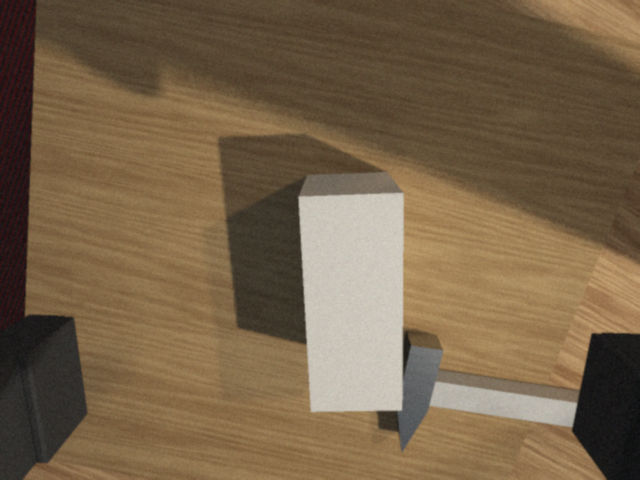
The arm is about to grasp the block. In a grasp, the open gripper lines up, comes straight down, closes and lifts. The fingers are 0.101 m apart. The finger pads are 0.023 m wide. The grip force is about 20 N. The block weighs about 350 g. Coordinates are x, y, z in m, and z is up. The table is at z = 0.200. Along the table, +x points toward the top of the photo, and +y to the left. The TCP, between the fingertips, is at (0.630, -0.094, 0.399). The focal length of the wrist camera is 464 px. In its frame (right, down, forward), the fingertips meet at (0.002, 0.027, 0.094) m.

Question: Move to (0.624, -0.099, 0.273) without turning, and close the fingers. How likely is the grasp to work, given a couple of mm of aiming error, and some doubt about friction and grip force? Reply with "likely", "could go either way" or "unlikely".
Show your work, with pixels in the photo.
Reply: Open fingertips: (233, 232) and (450, 237)
Their height above the table: 0.073 m
Way in: clear.
Between the pads: nothing. They close 0.004 m short of it.
Answer: unlikely
